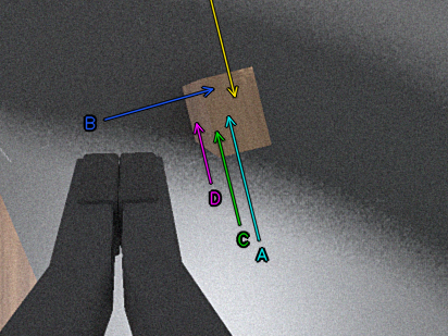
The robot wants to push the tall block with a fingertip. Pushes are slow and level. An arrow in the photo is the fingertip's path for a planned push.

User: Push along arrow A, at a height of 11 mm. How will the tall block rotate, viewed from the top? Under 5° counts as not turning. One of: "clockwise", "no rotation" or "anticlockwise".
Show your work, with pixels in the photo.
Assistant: The push goes from (259, 240) to (228, 117).
In the photo, it goes mostly up.
The center of mass is at (218, 110). Projected to the push's height, it's at (210, 109).
The push's line passes right of the center of mass.
Pushing up, right of the center of mass, turns it counterclockwise.
Answer: anticlockwise
